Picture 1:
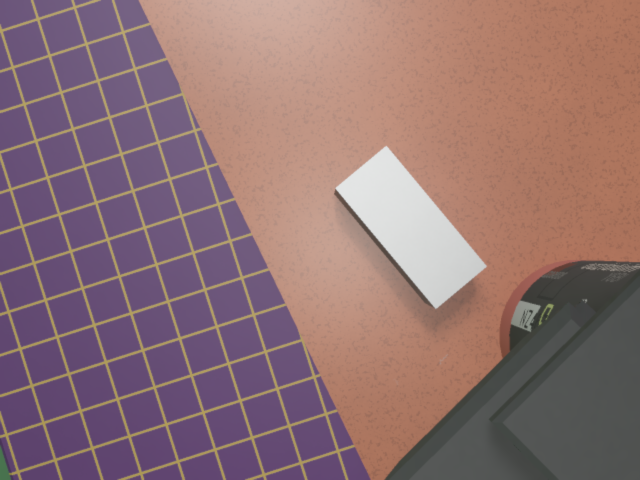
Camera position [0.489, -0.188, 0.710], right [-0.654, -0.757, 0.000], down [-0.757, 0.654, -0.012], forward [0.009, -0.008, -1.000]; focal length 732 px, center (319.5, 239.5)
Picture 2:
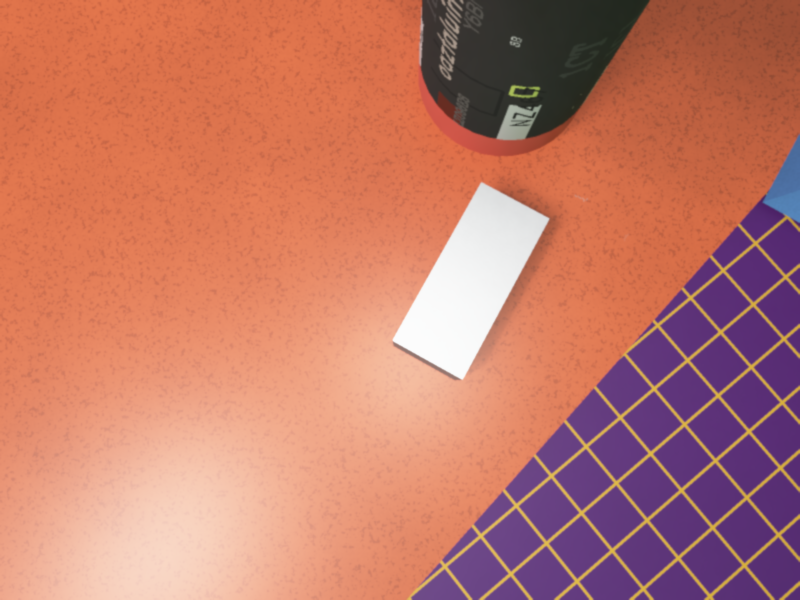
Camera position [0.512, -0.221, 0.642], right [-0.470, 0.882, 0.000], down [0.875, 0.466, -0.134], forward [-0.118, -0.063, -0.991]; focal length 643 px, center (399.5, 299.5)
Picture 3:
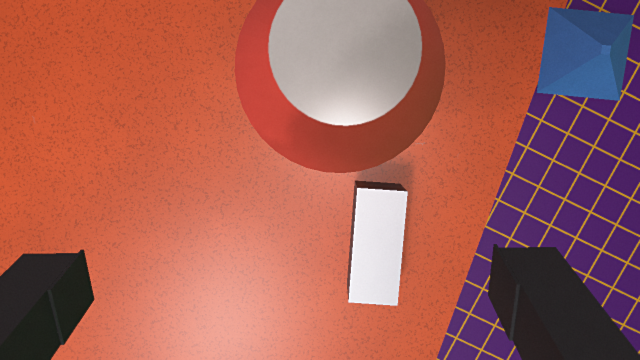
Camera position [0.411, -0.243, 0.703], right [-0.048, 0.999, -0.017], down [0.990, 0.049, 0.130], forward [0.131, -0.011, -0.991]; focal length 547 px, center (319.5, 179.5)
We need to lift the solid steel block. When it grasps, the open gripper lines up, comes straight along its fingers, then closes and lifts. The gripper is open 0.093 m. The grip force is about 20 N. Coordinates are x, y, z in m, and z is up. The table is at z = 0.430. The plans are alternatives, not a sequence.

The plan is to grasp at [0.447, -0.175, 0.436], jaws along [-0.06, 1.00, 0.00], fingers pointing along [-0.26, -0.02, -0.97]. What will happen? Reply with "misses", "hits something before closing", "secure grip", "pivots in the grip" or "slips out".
hits something before closing

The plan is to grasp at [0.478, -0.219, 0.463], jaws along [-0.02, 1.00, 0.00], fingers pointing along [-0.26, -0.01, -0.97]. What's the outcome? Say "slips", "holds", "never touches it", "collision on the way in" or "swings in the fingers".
never touches it

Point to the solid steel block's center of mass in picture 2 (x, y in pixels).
[467, 285]
